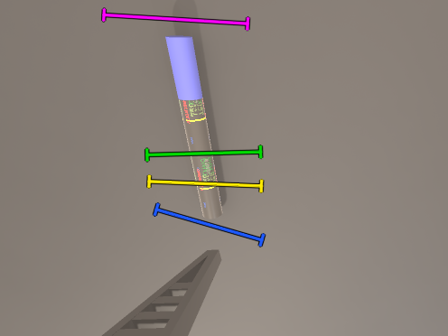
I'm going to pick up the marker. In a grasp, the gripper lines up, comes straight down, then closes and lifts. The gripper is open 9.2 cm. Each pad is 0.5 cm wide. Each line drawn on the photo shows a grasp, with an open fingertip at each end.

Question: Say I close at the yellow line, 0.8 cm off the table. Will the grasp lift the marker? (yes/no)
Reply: yes
